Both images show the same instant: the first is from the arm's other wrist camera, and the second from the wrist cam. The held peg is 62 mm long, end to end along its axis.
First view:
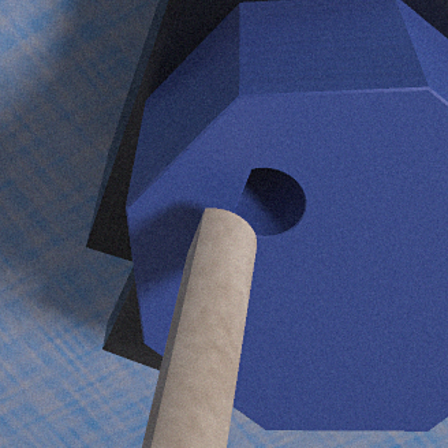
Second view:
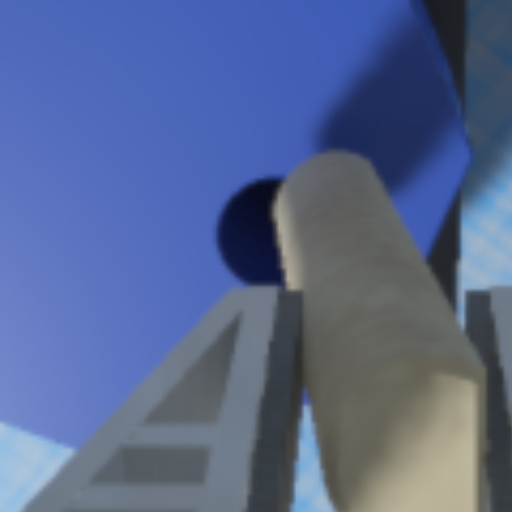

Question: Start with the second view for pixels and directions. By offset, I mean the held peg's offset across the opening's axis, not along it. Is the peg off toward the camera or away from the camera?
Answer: toward the camera
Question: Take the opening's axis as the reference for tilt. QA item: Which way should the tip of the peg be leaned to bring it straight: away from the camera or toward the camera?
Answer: The tip should be leaned 8° toward the camera.
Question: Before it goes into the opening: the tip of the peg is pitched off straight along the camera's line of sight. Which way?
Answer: Away from the lens
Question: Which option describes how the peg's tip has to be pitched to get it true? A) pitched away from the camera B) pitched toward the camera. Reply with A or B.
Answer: B
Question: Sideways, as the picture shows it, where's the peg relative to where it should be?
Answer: Too far right
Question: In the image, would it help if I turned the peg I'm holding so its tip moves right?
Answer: Yes
